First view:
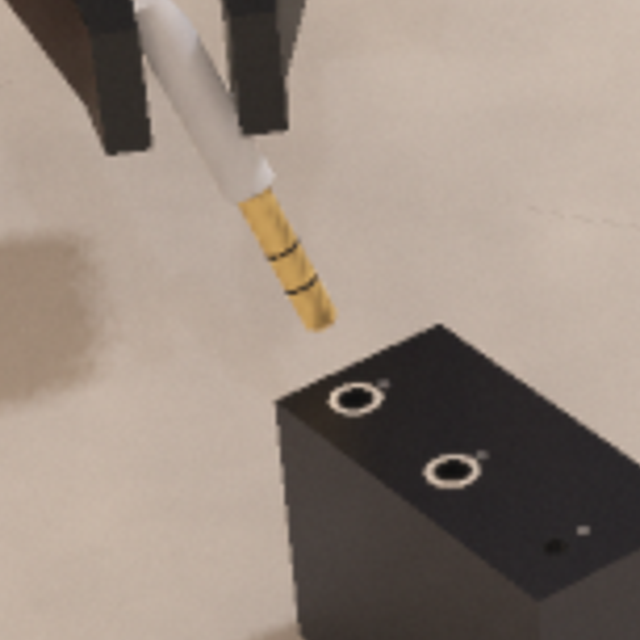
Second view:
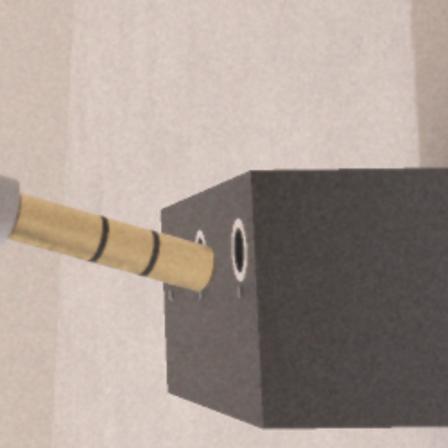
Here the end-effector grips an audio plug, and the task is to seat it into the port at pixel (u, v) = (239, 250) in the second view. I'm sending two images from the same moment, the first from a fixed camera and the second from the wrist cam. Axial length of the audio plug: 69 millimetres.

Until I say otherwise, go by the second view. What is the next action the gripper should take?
Swing the audio plug's back end 15° toward the bottom of the picture and 15° further from the camera, pivoting on its tip. Move the audio plug 2.8 mm toward the top of the picture and 13.4 mm further from the camera. Then guide it straight in.
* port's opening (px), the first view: (355, 399)
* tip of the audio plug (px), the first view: (323, 324)
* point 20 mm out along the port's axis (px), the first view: (347, 303)
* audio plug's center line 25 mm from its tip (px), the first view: (261, 209)
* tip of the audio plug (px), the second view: (208, 270)
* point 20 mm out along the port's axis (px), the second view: (103, 251)
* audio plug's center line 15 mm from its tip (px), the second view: (108, 242)
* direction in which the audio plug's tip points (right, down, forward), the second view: [0.94, 0.28, 0.21]
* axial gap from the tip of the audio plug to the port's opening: 7.5 mm
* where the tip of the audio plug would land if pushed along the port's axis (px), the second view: (262, 269)
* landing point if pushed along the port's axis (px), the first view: (327, 359)
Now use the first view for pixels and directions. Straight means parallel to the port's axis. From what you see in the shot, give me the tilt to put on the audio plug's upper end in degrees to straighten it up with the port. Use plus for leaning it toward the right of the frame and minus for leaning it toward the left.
21°
